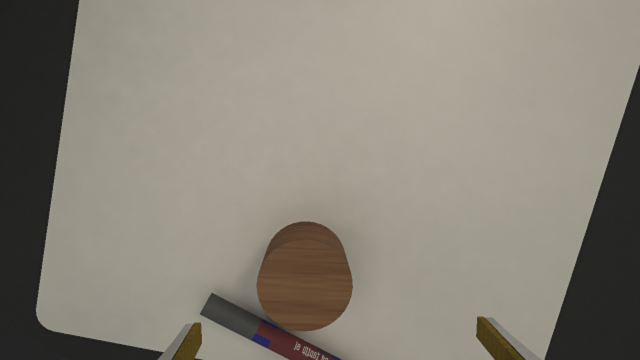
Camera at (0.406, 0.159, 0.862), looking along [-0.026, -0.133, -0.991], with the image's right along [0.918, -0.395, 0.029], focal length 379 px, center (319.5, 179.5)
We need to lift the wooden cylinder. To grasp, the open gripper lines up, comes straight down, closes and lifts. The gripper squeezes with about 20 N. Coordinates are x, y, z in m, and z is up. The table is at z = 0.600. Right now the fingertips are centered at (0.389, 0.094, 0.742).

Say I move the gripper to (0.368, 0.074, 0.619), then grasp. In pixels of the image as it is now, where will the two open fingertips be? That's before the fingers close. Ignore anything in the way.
(236, 271) and (375, 269)

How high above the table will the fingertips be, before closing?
0.019 m

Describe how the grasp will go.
It's held firmly, and lifts cleanly.

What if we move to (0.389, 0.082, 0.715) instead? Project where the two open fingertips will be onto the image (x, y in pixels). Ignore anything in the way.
(233, 322) and (457, 317)

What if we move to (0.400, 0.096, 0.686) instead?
(252, 257) and (444, 254)

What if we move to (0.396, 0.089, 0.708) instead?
(243, 293) and (460, 289)

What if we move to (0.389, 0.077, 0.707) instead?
(241, 322) and (454, 317)

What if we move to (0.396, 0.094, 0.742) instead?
(218, 325) and (493, 319)

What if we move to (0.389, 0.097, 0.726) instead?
(210, 303) and (455, 298)

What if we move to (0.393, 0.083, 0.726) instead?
(236, 329) and (476, 324)

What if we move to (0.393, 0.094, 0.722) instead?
(224, 301) and (462, 297)
